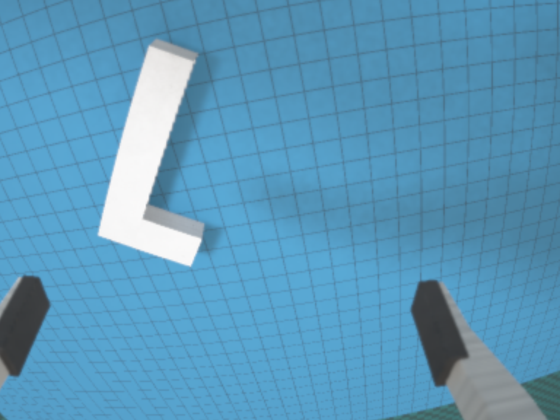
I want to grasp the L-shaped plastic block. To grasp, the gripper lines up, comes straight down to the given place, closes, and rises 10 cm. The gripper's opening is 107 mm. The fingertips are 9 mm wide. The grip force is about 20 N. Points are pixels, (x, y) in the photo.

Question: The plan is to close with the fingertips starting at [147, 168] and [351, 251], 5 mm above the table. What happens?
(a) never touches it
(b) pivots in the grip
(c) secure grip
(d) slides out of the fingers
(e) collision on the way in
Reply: e
